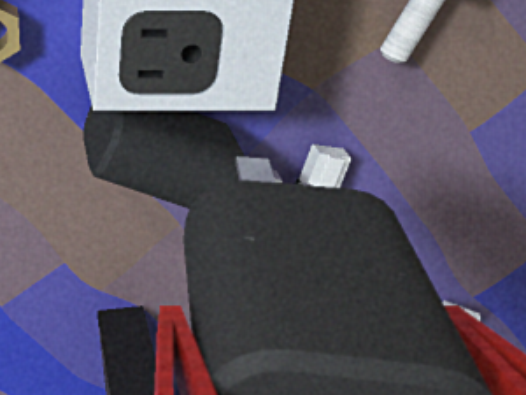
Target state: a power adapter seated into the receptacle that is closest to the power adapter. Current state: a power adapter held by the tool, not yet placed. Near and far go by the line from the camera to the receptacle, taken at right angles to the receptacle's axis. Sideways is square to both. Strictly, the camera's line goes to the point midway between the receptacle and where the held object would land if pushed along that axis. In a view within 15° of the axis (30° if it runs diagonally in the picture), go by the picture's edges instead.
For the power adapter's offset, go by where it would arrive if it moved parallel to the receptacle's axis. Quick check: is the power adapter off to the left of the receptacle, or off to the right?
It's off to the right.
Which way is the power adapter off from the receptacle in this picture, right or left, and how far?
Right, 6 mm
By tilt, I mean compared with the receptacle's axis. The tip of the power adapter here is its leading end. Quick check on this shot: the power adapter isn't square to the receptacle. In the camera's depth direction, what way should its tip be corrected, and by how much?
Toward the camera, 6°
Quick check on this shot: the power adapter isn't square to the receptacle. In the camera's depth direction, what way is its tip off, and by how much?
Away from the camera, 6°
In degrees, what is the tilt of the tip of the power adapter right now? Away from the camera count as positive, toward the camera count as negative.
+6°
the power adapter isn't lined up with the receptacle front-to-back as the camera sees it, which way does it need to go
forward, toward the camera
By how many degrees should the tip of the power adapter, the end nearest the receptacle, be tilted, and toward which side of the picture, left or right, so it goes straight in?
7° to the left
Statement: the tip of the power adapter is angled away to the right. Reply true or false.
true
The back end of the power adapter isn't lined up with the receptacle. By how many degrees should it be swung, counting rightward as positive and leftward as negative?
+7°
